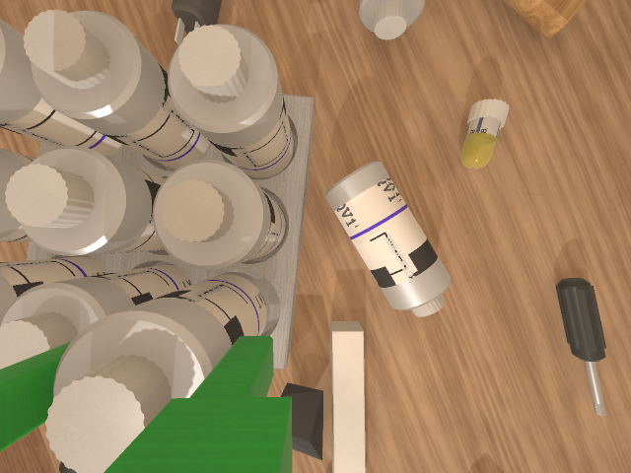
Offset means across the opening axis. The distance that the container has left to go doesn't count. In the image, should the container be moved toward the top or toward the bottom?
Bottom
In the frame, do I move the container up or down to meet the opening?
down
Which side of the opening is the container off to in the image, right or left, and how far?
Left, 1.1 mm
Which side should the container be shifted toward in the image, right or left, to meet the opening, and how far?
Right, 1.1 mm
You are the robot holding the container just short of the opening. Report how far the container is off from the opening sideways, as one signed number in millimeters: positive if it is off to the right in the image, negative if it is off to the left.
-1.1 mm
